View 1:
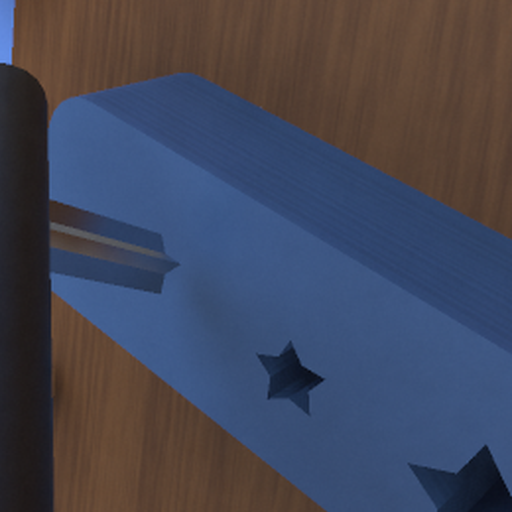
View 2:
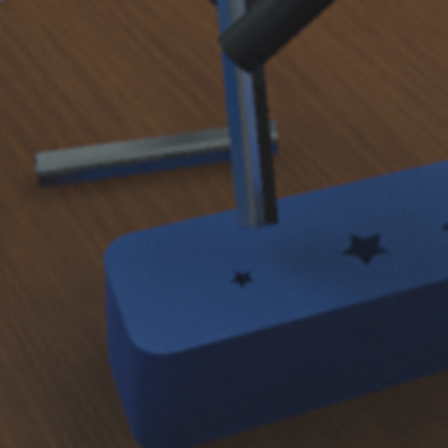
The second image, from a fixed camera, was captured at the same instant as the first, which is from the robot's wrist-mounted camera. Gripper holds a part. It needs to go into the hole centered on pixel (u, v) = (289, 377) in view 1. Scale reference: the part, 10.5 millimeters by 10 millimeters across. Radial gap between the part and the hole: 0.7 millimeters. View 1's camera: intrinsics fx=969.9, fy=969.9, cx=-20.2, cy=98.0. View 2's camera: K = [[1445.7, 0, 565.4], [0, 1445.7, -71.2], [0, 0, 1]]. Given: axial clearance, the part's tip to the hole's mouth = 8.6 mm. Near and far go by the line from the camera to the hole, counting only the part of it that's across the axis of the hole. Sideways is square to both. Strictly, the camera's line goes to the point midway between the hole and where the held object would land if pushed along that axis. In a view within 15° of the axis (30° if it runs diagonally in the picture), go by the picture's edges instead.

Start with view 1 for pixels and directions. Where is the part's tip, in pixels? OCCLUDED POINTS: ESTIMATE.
(153,264)
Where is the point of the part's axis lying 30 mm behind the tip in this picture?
(69,242)
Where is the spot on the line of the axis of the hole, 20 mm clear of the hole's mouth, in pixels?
(220,421)
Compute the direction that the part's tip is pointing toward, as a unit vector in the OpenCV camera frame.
[0.57, 0.24, 0.78]
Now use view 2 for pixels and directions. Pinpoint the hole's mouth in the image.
(365,247)
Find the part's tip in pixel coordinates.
(259,224)
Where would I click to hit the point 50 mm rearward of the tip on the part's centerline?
(241,35)
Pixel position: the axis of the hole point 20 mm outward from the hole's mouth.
(369,190)
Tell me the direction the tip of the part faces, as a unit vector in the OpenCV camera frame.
[0.07, 0.99, 0.11]
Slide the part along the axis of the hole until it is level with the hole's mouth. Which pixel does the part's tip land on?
(258,249)
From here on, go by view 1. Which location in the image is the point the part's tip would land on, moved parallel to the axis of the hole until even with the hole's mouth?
(182,251)
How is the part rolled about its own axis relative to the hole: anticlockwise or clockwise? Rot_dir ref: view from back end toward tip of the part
clockwise
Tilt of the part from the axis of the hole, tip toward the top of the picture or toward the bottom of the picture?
down
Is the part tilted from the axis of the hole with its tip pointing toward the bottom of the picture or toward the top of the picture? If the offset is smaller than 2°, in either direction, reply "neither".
down
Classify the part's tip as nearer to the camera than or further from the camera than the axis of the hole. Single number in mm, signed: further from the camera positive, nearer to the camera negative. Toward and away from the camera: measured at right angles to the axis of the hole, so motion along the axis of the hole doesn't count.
6.9
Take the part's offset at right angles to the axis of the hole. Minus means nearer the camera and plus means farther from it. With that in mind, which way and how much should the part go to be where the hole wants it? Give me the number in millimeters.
-6.9 mm
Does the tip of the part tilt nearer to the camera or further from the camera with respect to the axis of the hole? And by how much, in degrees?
further, 23°
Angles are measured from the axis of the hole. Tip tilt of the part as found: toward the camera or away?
As found, the tip is tilted 23° away from the camera.
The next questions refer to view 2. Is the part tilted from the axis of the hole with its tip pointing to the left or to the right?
right
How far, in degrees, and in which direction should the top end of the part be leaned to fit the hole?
8° to the right
